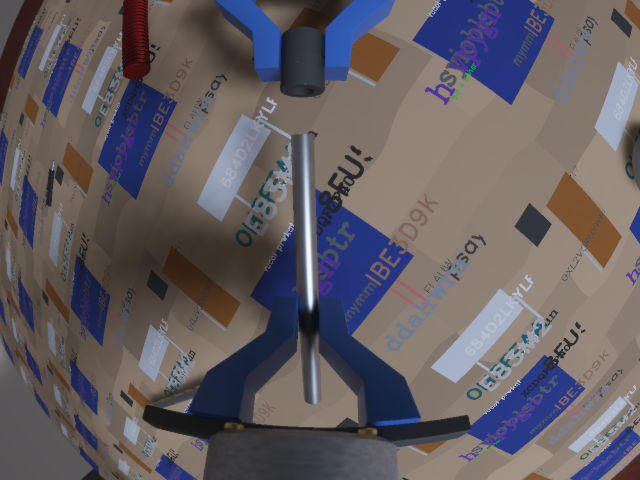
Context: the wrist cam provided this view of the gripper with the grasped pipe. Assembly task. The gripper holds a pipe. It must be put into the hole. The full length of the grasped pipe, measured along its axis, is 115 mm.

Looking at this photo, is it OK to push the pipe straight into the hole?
Yes. It's lined up and straight, so push it straight in.
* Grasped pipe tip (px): [302, 135]
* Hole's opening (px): [302, 91]
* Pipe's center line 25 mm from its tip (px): [304, 203]
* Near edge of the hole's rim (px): [302, 87]
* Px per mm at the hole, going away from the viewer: 0.8
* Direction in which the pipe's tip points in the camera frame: [-0.02, -0.98, -0.21]
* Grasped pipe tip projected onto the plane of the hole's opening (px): [302, 91]
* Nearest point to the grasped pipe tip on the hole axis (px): [302, 135]
